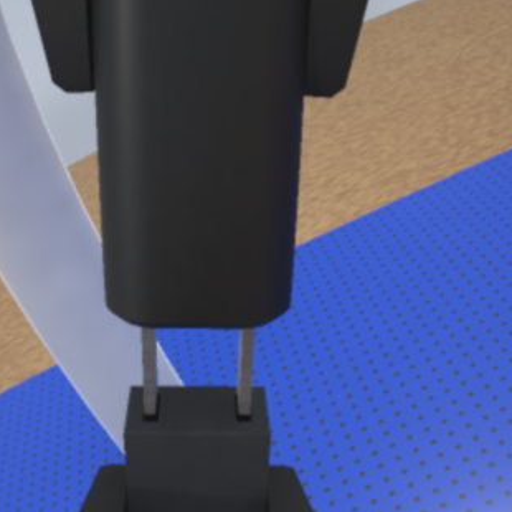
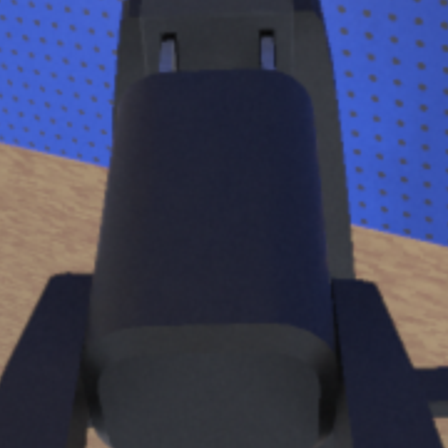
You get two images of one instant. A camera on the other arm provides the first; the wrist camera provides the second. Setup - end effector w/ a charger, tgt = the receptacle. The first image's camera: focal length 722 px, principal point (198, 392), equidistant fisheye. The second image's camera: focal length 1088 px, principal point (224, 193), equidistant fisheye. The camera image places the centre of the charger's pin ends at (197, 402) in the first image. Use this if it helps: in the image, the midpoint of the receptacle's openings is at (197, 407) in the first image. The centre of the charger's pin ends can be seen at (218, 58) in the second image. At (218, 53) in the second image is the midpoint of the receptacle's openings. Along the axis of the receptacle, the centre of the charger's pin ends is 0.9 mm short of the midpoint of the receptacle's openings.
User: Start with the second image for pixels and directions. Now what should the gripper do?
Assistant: It's lined up and straight, so slide it straight in.
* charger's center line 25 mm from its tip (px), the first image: (198, 231)
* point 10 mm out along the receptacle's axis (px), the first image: (197, 344)
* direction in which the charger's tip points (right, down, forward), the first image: [-0.01, 0.84, 0.55]
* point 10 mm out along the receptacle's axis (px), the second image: (217, 96)
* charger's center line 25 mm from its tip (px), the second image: (215, 179)
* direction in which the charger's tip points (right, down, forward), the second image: [0.01, -0.64, 0.77]
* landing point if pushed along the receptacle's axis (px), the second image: (218, 55)
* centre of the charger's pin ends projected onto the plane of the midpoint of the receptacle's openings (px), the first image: (197, 408)
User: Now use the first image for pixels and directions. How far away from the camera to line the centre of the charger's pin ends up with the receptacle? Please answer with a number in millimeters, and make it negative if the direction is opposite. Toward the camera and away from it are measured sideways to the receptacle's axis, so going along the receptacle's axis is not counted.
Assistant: 0
